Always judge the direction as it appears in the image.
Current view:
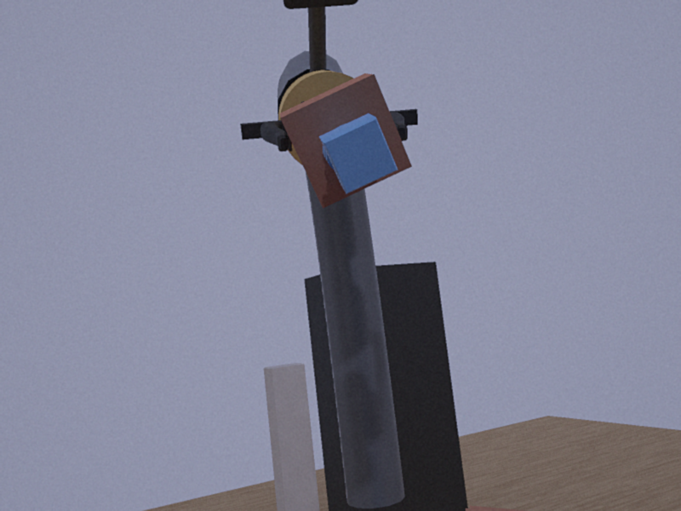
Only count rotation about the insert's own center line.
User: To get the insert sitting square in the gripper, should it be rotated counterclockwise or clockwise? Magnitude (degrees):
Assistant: clockwise, 20 degrees
